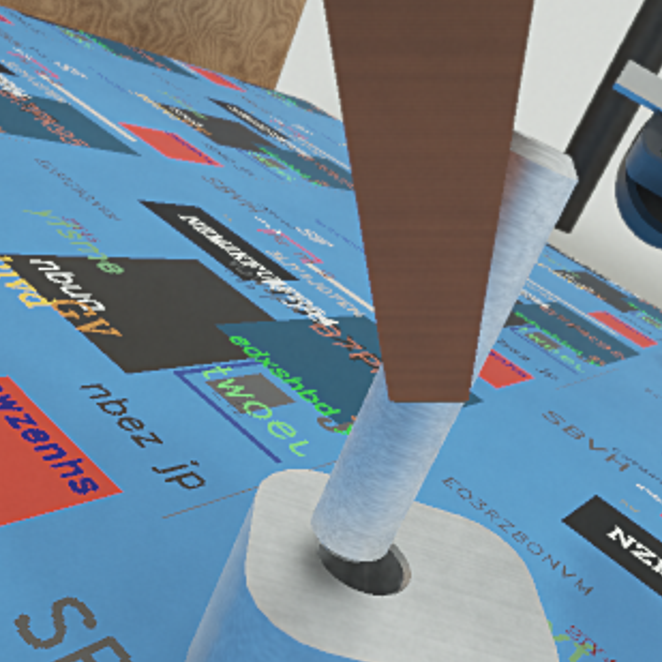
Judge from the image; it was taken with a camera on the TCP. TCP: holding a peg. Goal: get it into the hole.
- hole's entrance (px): (364,557)
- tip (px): (345,542)
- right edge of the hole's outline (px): (404,578)
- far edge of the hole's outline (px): (375,534)
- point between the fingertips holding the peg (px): (428,377)
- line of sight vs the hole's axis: 55 deg
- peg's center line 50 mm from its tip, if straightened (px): (528,179)
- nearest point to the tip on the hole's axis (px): (367,550)
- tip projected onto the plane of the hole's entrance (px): (342,549)
